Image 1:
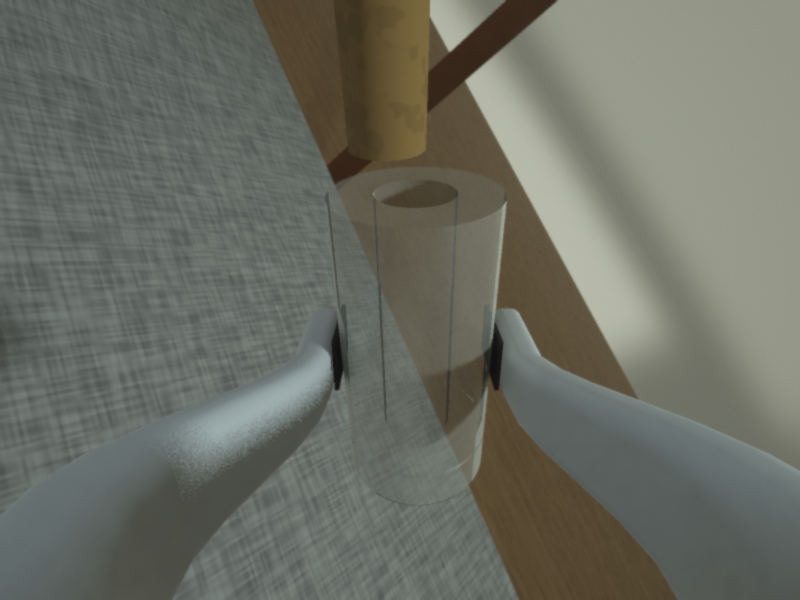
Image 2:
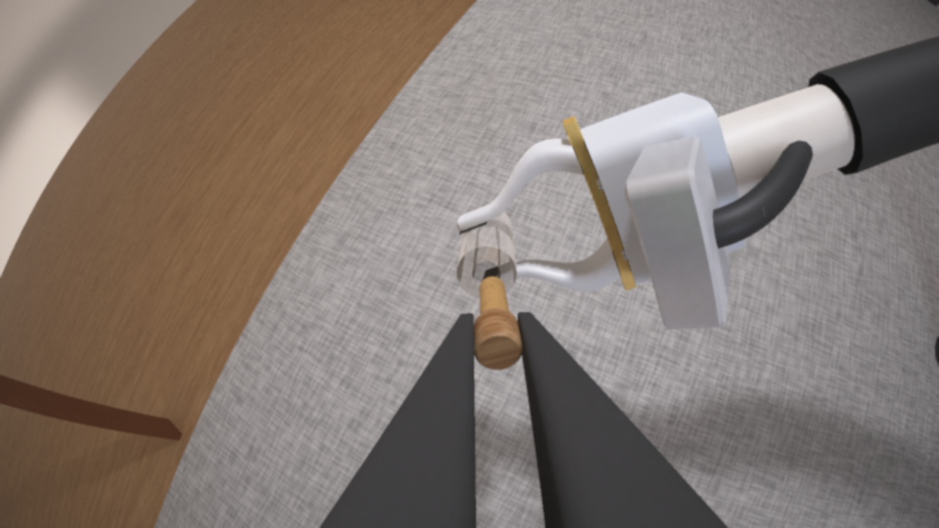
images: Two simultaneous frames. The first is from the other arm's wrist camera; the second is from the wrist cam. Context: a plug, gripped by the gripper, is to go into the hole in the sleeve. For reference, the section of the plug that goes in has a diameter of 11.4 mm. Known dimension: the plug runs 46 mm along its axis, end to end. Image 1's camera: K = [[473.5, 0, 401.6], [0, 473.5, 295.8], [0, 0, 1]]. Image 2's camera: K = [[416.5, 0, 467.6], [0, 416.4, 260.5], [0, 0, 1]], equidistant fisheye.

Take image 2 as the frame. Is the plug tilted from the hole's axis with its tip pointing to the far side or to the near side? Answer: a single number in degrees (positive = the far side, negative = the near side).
+2
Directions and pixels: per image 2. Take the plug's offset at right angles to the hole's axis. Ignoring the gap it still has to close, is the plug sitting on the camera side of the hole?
No
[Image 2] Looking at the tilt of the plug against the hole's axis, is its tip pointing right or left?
left
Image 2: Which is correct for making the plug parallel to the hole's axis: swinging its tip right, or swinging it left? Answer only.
right
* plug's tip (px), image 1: x=387, y=147
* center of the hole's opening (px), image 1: x=415, y=192
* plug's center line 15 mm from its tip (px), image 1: x=382, y=21
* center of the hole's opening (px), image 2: x=486, y=274
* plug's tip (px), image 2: x=492, y=288
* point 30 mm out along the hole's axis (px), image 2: x=485, y=311
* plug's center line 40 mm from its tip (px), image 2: x=497, y=342
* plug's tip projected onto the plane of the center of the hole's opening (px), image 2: x=492, y=280
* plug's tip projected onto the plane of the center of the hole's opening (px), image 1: x=388, y=195
